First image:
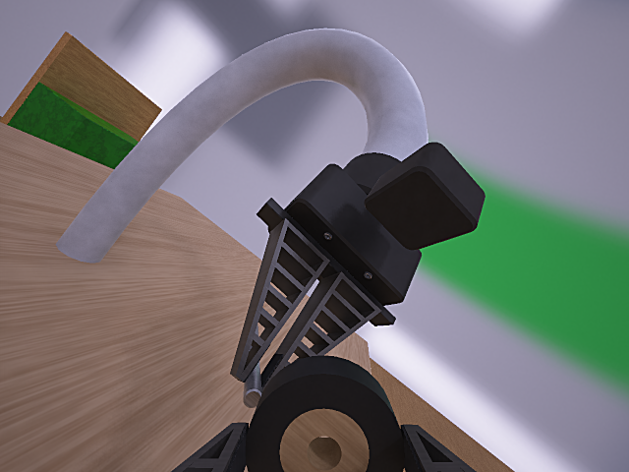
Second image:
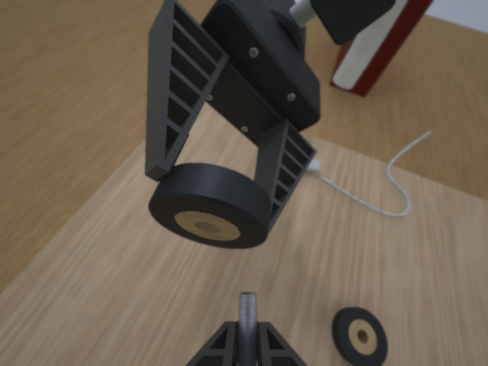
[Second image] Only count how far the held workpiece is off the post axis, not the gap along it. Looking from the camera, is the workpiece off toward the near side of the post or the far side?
Near side

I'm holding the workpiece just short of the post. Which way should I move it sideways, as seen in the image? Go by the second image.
Right.

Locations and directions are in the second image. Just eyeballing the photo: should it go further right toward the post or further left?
It should go further right.

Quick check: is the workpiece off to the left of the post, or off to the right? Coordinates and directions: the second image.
It's off to the left.

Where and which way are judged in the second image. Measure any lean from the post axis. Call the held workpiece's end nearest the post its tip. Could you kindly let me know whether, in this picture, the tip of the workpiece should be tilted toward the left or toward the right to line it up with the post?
The tip should be tilted toward the right.

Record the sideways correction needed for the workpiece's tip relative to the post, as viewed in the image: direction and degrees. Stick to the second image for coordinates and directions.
Right, 10°

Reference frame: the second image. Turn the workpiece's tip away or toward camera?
away
